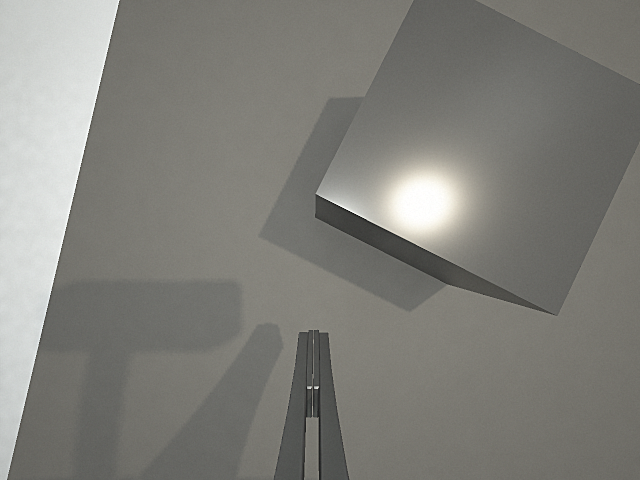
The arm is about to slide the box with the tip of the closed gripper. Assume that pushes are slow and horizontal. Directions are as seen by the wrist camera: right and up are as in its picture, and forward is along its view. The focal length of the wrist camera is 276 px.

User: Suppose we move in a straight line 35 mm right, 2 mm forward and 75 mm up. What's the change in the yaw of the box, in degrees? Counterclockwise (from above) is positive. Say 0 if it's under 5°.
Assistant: -28

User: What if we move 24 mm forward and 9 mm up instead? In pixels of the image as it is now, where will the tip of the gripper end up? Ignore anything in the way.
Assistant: [314, 303]

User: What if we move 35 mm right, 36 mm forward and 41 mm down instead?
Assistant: [386, 399]

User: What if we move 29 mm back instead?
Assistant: [310, 386]

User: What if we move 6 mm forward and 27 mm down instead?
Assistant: [313, 407]

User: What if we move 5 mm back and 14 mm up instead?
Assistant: [313, 310]

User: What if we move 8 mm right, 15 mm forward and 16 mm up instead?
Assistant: [333, 292]

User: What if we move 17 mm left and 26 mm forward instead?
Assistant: [278, 322]
